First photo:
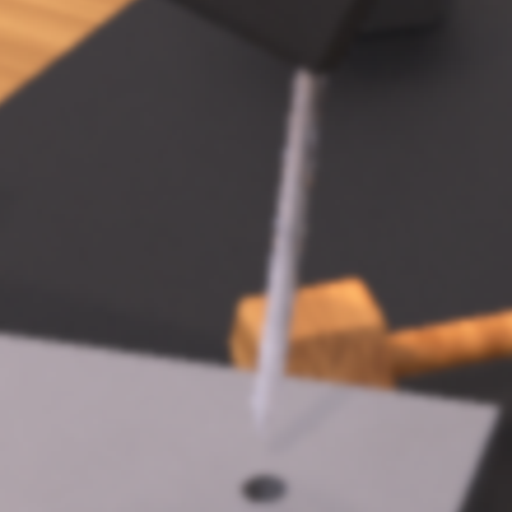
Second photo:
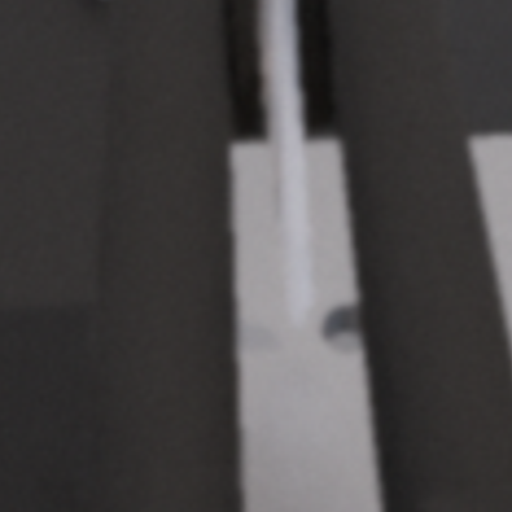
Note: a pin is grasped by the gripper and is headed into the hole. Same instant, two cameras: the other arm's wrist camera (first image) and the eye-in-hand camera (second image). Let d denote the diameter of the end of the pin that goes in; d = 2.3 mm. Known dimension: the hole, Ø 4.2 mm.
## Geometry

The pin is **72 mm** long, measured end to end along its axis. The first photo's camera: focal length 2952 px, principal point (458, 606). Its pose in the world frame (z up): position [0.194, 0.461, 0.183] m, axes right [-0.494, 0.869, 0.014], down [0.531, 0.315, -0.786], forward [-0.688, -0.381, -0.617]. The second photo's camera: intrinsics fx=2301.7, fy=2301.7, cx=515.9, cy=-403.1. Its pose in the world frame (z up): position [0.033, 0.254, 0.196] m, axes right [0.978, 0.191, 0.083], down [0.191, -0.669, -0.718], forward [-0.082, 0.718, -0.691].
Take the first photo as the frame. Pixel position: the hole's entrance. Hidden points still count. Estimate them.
(264, 489)
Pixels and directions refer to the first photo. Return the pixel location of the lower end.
(262, 435)
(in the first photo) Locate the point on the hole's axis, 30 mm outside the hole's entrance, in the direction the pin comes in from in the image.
(254, 194)
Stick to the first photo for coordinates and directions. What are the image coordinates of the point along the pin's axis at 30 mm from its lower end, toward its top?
(303, 137)
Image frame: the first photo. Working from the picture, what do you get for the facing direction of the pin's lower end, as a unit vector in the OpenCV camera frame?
[-0.15, 0.79, 0.59]
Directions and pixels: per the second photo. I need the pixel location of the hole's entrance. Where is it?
(348, 328)
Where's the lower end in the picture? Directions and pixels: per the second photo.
(299, 326)
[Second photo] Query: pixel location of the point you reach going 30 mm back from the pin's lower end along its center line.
(279, 61)
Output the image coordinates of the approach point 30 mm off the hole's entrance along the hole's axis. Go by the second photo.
(362, 112)
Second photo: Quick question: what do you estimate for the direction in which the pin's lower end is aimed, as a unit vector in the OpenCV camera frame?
[-0.01, 0.80, 0.60]
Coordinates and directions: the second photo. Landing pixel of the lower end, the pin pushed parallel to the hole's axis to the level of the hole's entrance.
(298, 345)
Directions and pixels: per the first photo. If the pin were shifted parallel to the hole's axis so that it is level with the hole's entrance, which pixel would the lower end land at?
(263, 462)
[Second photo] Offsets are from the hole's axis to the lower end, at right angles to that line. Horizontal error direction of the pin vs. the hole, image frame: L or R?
L
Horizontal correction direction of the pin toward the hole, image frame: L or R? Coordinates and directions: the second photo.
R
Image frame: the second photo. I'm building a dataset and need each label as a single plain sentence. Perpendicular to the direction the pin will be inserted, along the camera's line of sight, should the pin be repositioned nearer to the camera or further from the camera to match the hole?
It should be repositioned further from the camera.
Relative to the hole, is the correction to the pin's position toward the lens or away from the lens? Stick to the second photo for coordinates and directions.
Away from the lens
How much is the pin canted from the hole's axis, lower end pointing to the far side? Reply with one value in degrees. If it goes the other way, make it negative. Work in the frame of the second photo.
-7.1
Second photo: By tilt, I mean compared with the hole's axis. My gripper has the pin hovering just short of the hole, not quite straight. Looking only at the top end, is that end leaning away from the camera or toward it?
Away from the camera.
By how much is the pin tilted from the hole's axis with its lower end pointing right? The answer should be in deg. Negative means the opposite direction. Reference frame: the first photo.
-8.0
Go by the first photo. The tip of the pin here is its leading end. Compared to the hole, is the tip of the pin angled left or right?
Left.
